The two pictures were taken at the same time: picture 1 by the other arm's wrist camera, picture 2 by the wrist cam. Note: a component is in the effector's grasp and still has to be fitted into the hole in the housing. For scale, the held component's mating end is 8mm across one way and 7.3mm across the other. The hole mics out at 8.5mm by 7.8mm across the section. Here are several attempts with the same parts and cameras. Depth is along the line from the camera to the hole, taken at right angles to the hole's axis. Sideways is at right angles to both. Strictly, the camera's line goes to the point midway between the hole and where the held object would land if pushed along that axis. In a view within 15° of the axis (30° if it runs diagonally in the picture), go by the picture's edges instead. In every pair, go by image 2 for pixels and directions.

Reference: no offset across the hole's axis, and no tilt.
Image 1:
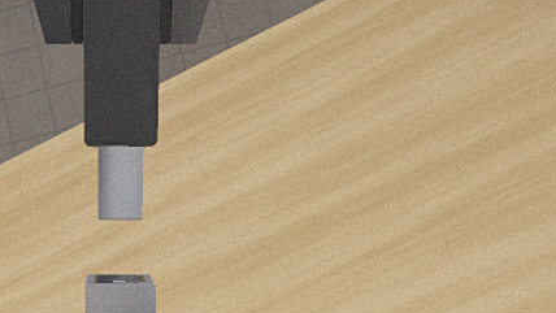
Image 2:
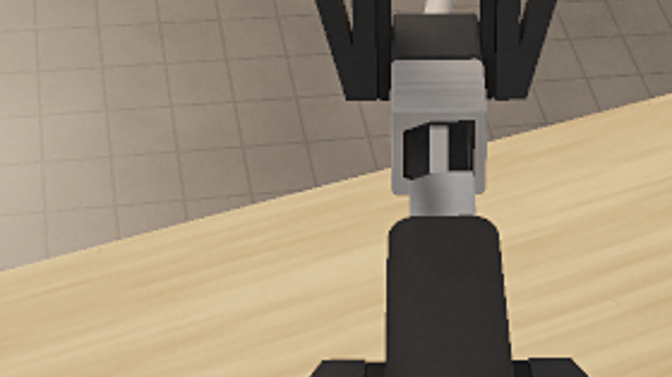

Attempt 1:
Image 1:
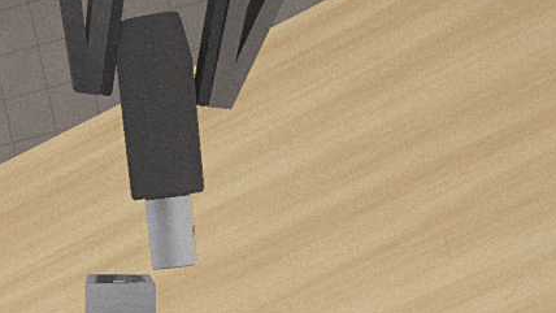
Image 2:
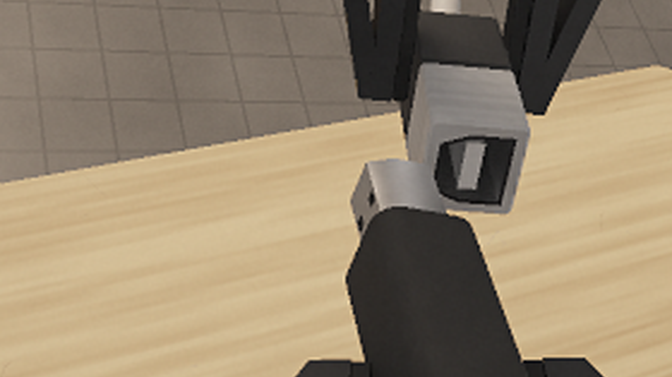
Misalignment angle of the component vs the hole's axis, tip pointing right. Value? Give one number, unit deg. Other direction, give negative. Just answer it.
-6
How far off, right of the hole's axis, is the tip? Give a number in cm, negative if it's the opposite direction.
-0.99
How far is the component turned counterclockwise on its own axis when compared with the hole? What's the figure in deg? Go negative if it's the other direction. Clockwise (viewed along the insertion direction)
-12
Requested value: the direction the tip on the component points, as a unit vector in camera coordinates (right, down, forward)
[-0.20, -0.64, 0.74]
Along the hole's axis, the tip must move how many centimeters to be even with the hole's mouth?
0.21 cm

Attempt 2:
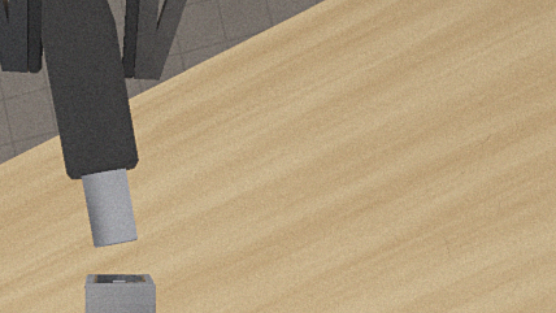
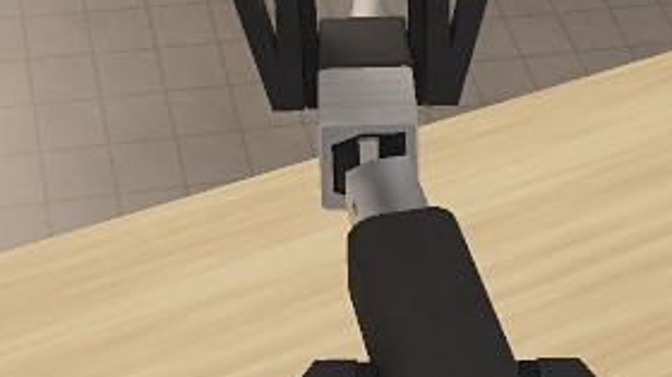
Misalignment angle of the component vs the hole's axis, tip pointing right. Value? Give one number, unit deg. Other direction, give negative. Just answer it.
-10
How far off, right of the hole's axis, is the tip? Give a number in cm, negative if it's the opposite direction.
+0.07
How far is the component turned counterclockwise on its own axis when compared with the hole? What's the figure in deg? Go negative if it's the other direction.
0
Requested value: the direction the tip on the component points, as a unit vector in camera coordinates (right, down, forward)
[-0.24, -0.64, 0.73]
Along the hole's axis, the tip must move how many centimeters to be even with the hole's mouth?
0.62 cm

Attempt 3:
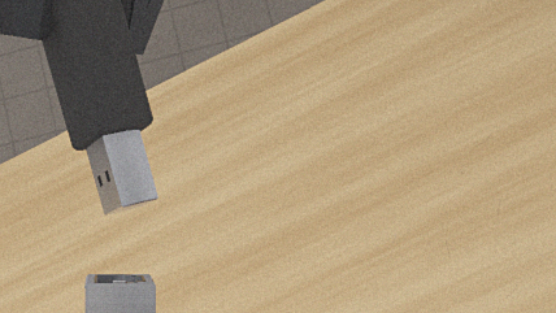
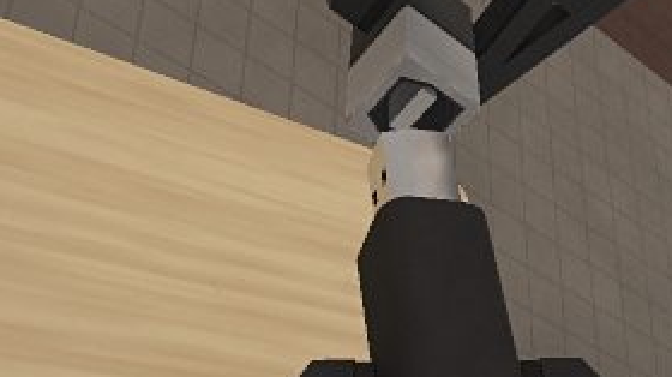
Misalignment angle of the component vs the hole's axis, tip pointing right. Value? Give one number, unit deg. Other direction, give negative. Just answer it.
-8
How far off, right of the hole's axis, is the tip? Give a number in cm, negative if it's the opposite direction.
-0.09
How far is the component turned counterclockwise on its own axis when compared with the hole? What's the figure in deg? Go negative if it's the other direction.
+22
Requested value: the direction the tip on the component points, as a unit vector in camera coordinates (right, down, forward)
[-0.14, -0.77, 0.62]
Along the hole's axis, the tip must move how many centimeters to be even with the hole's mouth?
1.23 cm

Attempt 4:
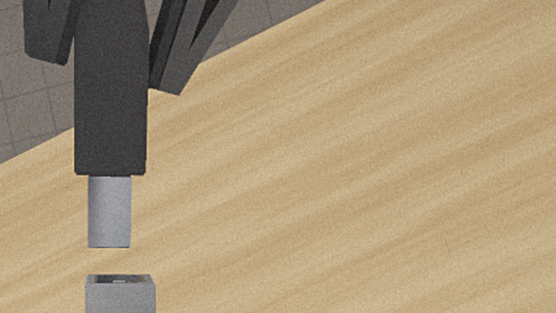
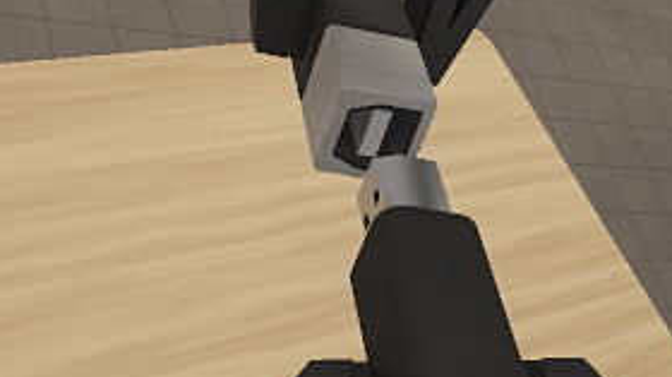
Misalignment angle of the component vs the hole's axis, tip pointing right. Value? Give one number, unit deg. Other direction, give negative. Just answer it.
+1
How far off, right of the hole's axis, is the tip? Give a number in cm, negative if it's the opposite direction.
+0.06
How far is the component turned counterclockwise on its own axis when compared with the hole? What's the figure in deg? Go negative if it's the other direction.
-1
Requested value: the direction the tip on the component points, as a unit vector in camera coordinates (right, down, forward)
[-0.18, -0.65, 0.73]
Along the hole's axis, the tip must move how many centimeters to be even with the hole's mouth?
0.55 cm

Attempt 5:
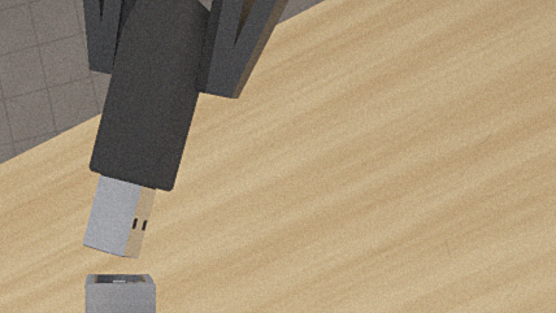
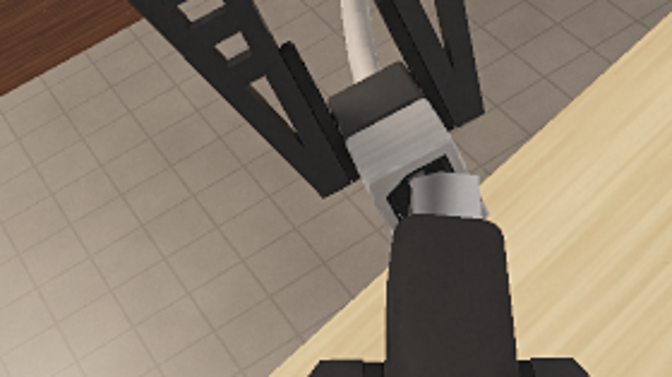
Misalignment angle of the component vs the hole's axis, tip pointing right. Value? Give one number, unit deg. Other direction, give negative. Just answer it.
+15
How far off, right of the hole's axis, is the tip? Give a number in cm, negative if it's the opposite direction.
+0.14
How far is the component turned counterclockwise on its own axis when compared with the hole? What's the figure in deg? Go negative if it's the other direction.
-31
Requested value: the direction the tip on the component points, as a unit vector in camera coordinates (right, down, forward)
[-0.01, -0.58, 0.82]
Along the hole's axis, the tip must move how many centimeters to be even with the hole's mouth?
0.48 cm
